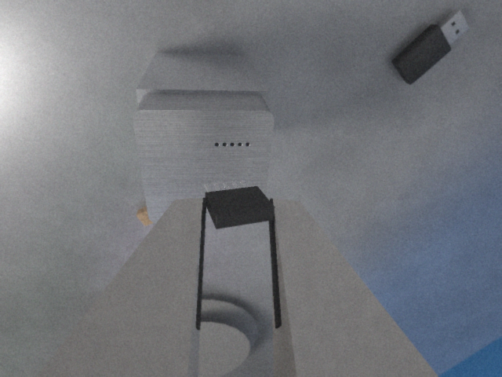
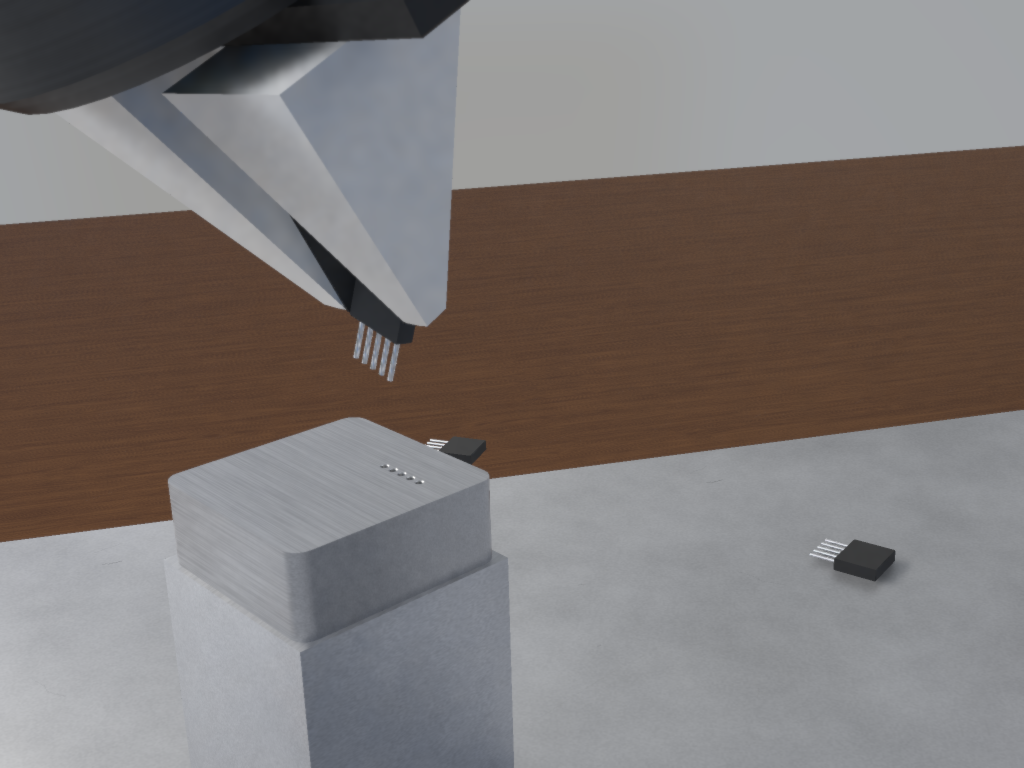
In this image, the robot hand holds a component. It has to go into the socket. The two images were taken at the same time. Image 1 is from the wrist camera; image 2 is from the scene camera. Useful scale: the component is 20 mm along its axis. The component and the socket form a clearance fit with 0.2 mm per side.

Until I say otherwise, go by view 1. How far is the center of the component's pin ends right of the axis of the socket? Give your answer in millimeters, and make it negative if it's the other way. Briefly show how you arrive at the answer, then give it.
Leading end at (224, 183), socket at (232, 144)
Gap along the axis ≈ 19.9 mm
Pushed straight in, it lands at (220, 150)
Its miss has a component of 13.0 px left
Scale that way ≈ 3.05 px/mm
Offset = 13.0 / 3.05 = 4.3 mm
Answer: -4.3
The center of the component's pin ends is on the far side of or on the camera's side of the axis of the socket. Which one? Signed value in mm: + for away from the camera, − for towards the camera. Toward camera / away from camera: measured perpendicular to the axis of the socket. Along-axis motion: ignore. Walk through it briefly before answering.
View 1: leading end at (224, 183), socket at (232, 144)
View 2: leading end at (372, 368), socket at (401, 474)
Let g be the gap along the axis, d the offset away from view 1's camera, and s the offset to the right in view 1
s ≈ -4.3 mm
In view 1 it looks 9.9 mm out along the axis: 0.45 g + 0.89 d + 0.04 s = 9.9
In view 2 it looks 19.0 mm out along the axis: 0.91 g - 0.29 d - 0.28 s = 19.0
Solving: g = 19.9 mm, d = 1.2 mm
Answer: 1.2
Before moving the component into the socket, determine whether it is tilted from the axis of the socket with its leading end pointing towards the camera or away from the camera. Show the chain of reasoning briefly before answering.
Leading end at (224, 183)
10 mm back along its center line: (234, 199)
If it were straight, that would be at (227, 205)
The difference has a component of 4.0 px towards the camera
At about 3.21 px/mm, that's 4.0 / 3.21 = 1.2 mm
Its rear end leans asin(1.2 / 10) = 7° that way, so its leading end points away from the camera
Answer: Away
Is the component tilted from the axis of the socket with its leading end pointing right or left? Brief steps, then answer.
Leading end at (224, 183)
10 mm back along its center line: (234, 199)
If it were straight, that would be at (227, 205)
The difference has a component of 8.0 px right
At about 4.02 px/mm, that's 8.0 / 4.02 = 2.0 mm
Its rear end leans asin(2.0 / 10) = 12° that way, so its leading end points left
Answer: Left
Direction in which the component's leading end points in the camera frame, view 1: [-0.32, -0.41, 0.85]
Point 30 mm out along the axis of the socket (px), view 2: (392, 316)
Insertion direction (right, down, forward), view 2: [0.02, 0.94, 0.35]
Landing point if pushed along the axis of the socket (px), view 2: (379, 470)
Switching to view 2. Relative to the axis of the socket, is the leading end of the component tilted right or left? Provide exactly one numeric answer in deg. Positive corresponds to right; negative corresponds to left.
-13
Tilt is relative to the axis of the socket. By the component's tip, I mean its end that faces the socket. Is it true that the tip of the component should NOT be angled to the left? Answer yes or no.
yes
